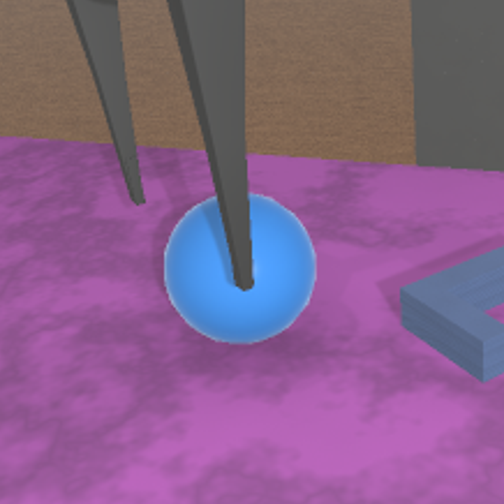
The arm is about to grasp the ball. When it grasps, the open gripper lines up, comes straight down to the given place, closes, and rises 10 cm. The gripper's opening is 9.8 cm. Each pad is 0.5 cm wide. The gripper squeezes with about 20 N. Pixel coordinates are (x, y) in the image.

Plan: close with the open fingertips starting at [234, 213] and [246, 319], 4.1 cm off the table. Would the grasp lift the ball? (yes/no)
yes
